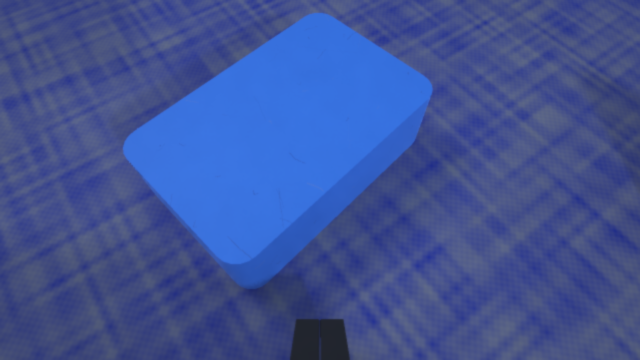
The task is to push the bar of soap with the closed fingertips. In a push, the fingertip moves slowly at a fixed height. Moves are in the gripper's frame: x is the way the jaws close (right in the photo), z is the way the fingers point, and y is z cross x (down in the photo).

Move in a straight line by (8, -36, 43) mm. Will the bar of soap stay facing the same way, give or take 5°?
No

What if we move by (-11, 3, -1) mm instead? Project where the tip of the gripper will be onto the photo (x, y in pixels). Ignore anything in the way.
(277, 349)

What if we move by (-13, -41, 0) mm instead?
(259, 194)

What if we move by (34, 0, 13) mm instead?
(436, 307)

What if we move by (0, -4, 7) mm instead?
(319, 310)
